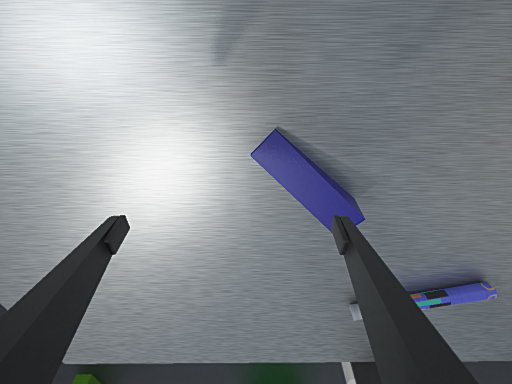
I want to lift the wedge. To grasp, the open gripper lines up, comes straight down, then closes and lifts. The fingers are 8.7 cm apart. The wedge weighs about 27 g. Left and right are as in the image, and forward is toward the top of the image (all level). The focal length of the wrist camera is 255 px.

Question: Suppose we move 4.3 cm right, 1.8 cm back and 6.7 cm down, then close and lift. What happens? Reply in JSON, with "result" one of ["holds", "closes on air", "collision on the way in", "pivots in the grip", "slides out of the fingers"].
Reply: {"result": "slides out of the fingers"}
